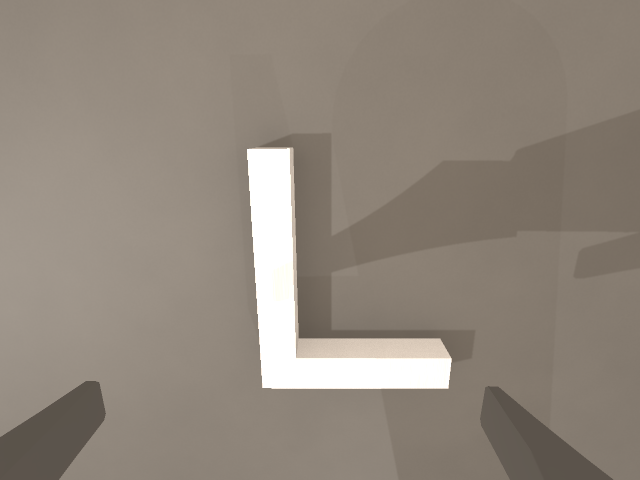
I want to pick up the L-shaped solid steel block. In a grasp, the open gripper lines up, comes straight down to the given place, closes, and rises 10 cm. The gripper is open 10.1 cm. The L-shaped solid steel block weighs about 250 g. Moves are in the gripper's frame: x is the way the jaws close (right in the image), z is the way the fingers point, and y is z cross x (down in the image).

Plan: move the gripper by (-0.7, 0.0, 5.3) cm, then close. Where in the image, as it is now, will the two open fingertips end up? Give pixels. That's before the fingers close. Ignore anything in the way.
(162, 305) and (408, 307)

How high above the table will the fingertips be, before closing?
0.4 cm

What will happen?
It's held firmly, and lifts cleanly.
